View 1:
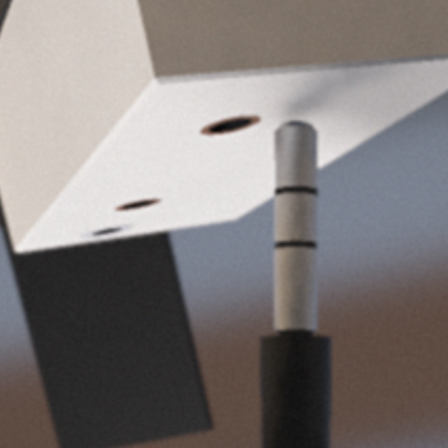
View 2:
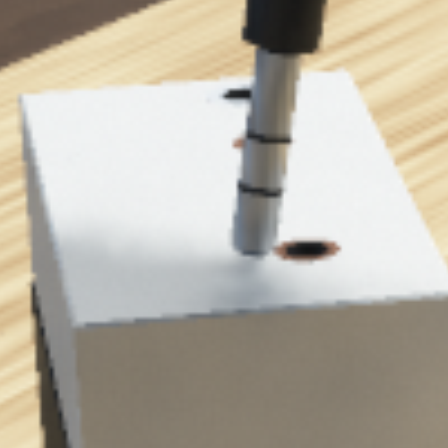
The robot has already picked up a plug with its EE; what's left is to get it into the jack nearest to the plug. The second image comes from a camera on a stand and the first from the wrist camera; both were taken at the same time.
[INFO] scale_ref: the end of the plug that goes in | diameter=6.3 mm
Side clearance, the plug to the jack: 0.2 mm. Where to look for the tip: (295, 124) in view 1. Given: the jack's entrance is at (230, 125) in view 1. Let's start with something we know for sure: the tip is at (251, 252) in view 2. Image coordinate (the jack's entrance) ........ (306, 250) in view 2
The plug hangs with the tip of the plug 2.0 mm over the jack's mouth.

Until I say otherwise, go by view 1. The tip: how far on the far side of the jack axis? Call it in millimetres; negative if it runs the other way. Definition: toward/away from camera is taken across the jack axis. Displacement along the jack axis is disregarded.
0

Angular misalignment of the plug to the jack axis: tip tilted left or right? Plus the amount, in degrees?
right, 12 deg

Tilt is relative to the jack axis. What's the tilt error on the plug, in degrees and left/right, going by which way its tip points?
12° right

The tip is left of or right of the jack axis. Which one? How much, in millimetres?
right, 9 mm

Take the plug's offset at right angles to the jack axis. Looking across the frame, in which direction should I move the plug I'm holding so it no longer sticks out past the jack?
To the left.
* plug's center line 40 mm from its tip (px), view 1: (295, 403)
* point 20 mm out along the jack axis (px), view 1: (260, 265)
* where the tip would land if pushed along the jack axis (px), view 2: (252, 265)
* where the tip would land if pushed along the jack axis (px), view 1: (293, 110)

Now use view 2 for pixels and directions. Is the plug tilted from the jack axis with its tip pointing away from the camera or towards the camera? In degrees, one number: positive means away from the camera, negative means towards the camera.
-6

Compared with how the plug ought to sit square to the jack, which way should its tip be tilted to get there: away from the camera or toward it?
Away from the camera
